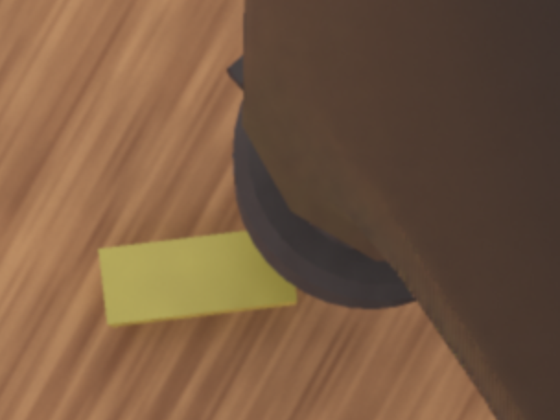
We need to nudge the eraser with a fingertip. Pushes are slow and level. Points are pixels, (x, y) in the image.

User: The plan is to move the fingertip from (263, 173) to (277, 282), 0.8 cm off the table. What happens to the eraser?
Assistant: It slides, and turns clockwise by about 35° (seen from above).
